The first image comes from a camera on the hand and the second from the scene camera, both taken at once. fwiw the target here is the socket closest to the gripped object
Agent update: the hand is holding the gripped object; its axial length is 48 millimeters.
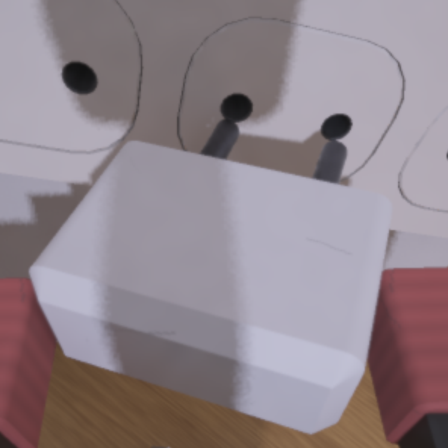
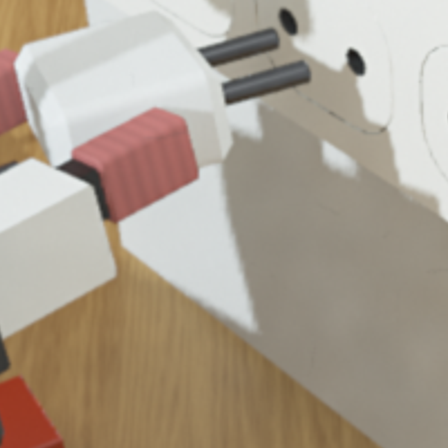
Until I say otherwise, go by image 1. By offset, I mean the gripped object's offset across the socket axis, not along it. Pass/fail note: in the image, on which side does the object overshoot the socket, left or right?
Left
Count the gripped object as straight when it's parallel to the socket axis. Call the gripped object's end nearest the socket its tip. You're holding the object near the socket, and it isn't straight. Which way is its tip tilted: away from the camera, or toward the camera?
away
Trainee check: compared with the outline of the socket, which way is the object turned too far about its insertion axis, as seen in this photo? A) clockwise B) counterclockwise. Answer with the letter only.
B
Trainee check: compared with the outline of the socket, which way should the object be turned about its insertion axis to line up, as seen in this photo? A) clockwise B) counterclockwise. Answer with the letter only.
A
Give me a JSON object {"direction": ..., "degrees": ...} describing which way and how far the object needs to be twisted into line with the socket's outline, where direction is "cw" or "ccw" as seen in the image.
{"direction": "cw", "degrees": 13}
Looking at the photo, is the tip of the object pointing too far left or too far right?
It's pointing too far right.
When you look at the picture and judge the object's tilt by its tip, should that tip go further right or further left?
The tip should go further left.
